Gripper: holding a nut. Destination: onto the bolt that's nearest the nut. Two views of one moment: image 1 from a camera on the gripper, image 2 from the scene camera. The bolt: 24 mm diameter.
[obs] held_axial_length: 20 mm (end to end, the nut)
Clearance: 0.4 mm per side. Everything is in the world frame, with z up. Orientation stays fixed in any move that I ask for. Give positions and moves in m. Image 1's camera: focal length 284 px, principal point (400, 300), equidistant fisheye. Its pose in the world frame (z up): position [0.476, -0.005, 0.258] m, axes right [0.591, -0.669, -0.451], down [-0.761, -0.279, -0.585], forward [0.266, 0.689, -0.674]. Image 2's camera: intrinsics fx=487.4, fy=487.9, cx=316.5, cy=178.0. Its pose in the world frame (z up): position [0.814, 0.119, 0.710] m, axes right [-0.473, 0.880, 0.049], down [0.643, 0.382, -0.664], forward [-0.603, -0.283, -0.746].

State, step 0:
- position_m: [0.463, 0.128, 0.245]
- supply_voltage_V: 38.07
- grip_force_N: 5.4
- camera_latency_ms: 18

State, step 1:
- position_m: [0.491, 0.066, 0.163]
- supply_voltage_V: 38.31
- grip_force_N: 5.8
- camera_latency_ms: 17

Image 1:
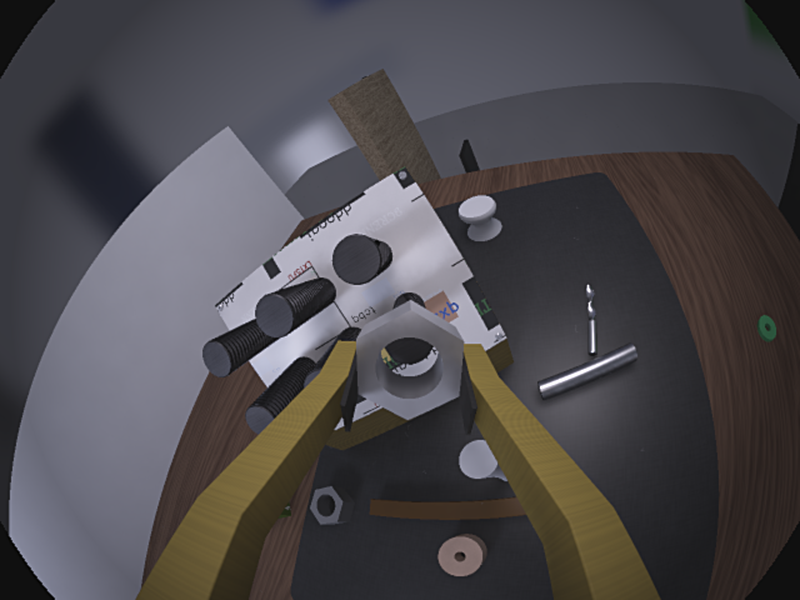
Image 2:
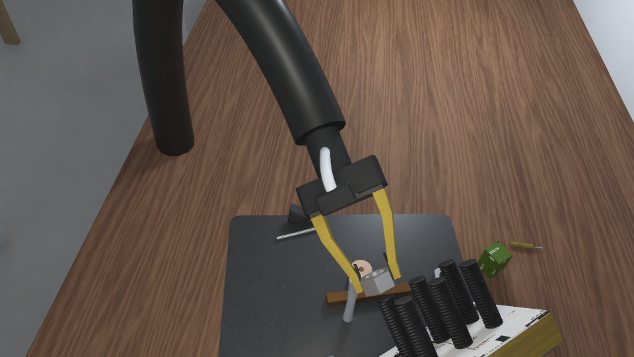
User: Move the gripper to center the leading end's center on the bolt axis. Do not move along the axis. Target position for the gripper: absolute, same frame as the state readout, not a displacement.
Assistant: [0.491, 0.066, 0.163]
